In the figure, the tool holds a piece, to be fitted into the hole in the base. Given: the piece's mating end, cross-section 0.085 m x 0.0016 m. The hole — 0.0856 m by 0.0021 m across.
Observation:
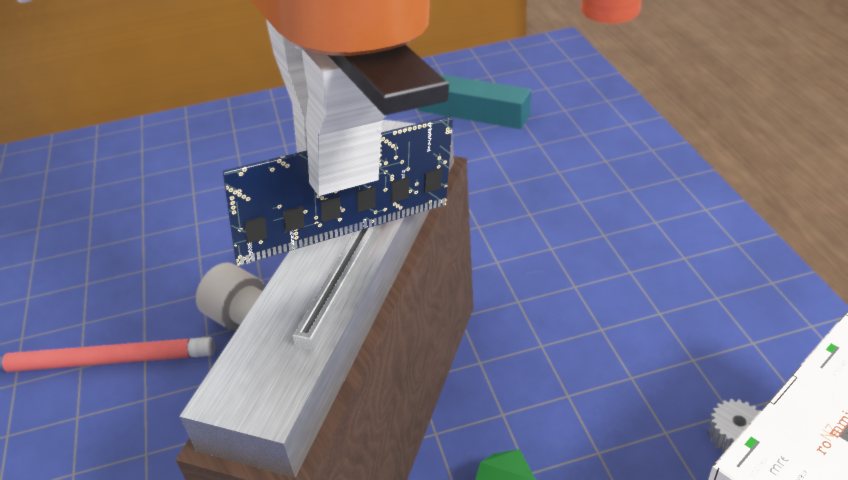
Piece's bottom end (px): x=346, y=233
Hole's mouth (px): x=352, y=249
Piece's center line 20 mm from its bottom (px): x=345, y=190
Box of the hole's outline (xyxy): [303, 183, 392, 329]
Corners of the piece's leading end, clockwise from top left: x=241, y=262, x=439, y=204, x=441, y=206, x=242, y=265
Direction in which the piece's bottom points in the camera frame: [-0.05, 0.77, 0.64]
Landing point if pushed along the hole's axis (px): x=348, y=243
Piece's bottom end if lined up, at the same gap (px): x=350, y=238
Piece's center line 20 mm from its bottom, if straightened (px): x=338, y=191

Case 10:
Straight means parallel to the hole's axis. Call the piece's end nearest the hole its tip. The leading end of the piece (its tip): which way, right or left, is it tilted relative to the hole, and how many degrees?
Left, 7°

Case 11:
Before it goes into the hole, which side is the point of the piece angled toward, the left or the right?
It's angled toward the left.

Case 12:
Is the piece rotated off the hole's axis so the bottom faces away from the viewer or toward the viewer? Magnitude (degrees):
Toward, 1°

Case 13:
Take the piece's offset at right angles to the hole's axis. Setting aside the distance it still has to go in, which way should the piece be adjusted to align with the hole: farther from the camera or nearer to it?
Nearer

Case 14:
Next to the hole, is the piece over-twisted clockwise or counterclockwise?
clockwise

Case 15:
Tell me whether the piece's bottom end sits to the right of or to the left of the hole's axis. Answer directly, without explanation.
Left

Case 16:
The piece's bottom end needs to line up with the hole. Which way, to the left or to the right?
Right
